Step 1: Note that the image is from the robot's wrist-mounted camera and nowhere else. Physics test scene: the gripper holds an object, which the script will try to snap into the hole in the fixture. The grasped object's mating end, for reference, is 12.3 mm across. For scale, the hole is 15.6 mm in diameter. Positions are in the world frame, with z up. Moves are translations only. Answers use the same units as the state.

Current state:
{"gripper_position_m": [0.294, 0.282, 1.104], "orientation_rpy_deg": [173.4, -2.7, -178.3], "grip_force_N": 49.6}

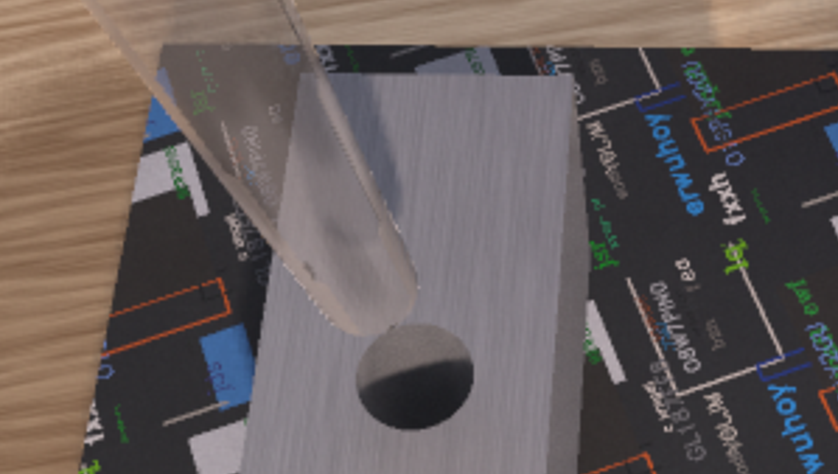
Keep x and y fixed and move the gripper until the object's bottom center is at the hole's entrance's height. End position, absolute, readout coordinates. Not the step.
[0.294, 0.282, 1.085]
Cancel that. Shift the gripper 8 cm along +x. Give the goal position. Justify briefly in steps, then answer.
Now at [0.294, 0.282, 1.104]
Move by [0.080, 0.000, 0.000]
x: 0.294 + 0.080 = 0.374
y: 0.282 + 0.000 = 0.282
z: 1.104 + 0.000 = 1.104
So: [0.374, 0.282, 1.104]
